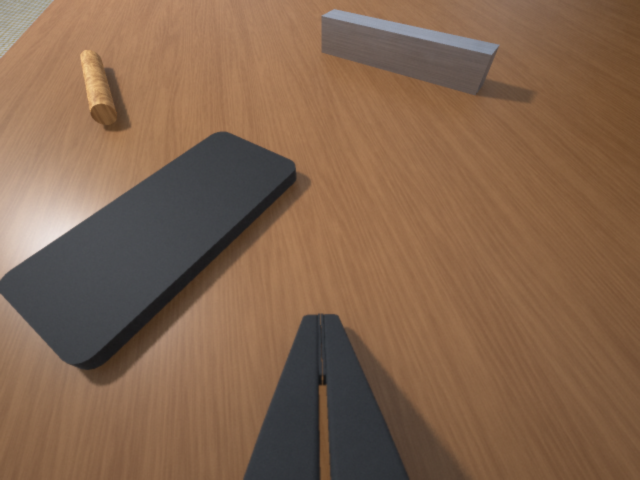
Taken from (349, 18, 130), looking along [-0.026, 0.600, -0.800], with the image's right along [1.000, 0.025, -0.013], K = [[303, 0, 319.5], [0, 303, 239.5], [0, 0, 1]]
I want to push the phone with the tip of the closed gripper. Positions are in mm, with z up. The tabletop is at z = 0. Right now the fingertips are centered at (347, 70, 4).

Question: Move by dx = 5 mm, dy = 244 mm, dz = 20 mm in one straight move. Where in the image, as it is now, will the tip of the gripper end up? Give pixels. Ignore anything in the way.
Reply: (332, 40)

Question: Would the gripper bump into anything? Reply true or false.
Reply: false
